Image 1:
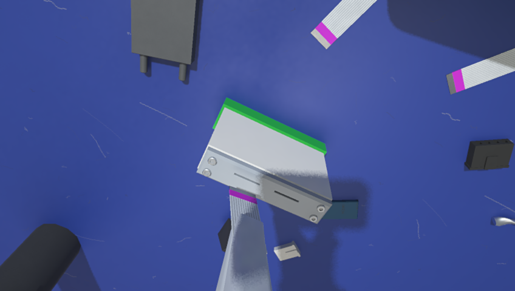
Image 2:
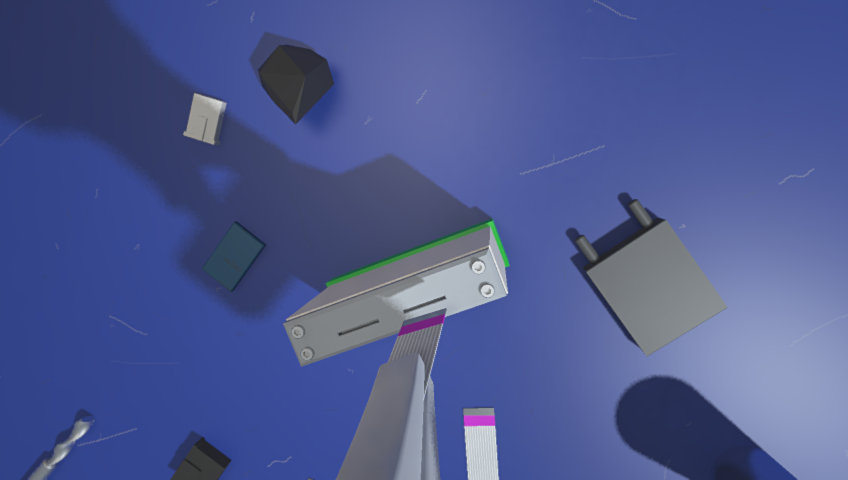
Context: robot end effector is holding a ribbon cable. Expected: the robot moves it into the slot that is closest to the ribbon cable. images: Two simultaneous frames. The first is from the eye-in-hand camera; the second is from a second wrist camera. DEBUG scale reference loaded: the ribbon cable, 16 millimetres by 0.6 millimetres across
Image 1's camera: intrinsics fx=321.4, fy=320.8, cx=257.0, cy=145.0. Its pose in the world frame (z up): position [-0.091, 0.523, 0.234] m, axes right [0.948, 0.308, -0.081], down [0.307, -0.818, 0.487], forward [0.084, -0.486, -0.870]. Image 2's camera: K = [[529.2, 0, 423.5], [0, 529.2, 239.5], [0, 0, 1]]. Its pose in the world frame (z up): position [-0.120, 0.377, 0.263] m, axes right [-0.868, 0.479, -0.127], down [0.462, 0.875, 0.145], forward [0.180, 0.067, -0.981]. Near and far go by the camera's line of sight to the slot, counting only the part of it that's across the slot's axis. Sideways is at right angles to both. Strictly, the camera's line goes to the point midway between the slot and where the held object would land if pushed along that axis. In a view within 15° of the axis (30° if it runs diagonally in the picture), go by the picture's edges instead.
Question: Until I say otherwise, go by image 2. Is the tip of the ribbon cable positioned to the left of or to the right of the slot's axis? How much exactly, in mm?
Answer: 1.8 mm right
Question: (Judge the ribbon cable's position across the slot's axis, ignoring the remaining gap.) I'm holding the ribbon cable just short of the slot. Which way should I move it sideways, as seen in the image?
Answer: Left.
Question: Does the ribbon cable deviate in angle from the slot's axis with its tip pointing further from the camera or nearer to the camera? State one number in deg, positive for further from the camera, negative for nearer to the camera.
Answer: -13
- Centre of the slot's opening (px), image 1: (247, 179)
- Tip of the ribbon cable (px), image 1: (242, 190)
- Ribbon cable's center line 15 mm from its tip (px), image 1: (244, 205)
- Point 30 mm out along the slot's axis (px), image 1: (240, 213)
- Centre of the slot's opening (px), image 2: (424, 304)
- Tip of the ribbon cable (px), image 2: (424, 315)
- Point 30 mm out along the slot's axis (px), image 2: (411, 330)
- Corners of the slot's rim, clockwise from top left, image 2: (402, 310), (444, 295), (446, 298), (403, 313)
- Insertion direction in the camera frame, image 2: [0.13, -0.15, 0.98]
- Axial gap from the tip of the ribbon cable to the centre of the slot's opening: 12.9 mm
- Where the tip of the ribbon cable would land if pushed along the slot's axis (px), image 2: (429, 305)
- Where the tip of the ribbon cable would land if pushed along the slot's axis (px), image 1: (244, 177)
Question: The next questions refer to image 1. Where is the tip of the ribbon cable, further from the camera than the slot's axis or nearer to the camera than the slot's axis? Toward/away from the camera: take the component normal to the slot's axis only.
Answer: Nearer
